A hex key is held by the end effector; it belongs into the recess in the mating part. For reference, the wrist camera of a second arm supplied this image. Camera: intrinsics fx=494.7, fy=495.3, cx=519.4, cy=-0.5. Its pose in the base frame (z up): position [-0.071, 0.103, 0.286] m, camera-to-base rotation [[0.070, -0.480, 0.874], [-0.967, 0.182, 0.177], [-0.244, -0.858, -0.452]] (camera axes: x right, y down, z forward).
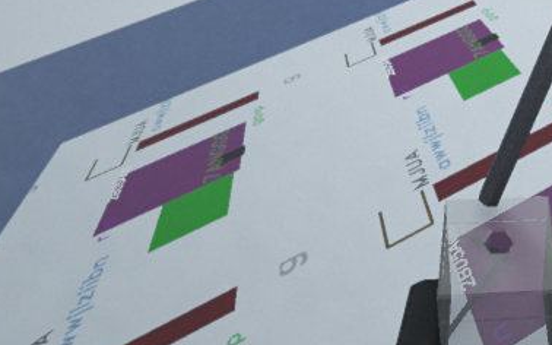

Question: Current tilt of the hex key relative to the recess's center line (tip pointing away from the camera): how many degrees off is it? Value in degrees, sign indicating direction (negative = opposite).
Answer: -11

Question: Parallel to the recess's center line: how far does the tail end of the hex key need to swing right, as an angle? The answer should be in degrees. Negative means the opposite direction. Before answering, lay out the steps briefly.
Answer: Tip at (487, 200)
20 mm back along its center line: (529, 105)
If it were straight, that would be at (487, 111)
The difference has a component of 43.4 px right
At about 6.15 px/mm, that's 43.4 / 6.15 = 7.1 mm
Its tail end leans asin(7.1 / 20) = 21° that way, so its tip points left
So: -21

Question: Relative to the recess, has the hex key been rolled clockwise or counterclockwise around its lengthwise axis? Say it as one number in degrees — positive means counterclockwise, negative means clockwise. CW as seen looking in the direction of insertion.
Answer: 22

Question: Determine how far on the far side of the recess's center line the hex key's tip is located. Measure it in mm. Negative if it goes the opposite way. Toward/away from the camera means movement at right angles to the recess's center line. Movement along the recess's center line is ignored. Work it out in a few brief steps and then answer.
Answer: Tip at (487, 200), recess at (498, 240)
Gap along the axis ≈ 0.8 mm
Pushed straight in, it lands at (487, 203)
Its miss has a component of 37.5 px away from the camera
Scale that way ≈ 5.01 px/mm
Offset = 37.5 / 5.01 = 7.5 mm
So: 7.5

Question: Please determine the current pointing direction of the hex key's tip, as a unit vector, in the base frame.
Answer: [-0.24, 0.56, -0.79]

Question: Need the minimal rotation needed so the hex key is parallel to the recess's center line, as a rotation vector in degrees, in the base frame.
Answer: [-19, -12, -3]

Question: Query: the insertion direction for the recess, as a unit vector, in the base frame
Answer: [-0.03, 0.26, -0.96]

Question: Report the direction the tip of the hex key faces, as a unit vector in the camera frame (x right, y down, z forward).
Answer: [-0.36, 0.90, 0.25]

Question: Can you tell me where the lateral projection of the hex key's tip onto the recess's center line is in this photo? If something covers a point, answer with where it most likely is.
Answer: (498, 237)
